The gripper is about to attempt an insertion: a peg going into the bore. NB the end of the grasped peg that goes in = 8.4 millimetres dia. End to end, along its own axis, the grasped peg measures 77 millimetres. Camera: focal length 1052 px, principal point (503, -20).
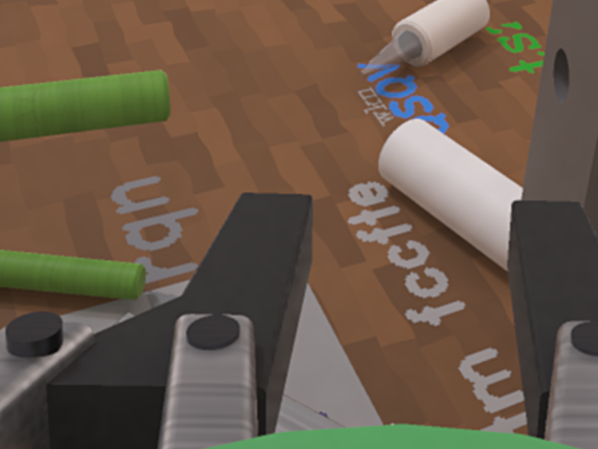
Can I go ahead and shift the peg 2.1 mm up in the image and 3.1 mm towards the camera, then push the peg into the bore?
No. That move goes the wrong way. Swing the peg's tail end 5.8 degrees up in the image and 7.8 degrees away from the camera, pivoting on its tip. Move the peg 2.1 mm up in the image and 3.1 mm away from the camera. Then push it straight in.

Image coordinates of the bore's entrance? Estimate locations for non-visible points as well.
(561, 75)

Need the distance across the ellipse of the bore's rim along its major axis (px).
55 px

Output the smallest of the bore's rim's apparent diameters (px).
16 px

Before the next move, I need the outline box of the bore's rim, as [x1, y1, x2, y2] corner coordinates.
[553, 48, 569, 103]

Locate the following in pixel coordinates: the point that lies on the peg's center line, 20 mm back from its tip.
(34, 110)

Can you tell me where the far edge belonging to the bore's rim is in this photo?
(553, 75)

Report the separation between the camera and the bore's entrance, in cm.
19.2 cm

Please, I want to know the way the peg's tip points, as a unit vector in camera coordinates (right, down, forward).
[0.92, -0.08, 0.37]

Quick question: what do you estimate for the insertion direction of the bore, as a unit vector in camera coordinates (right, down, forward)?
[0.97, 0.00, 0.24]

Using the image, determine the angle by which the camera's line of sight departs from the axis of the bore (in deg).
73.1 degrees

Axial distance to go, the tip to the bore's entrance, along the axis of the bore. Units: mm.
67.8 mm

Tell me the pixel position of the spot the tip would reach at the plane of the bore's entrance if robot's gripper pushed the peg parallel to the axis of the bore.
(566, 87)

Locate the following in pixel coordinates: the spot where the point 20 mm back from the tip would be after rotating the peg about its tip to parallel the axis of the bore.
(35, 97)

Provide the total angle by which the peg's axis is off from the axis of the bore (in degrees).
9.7 degrees
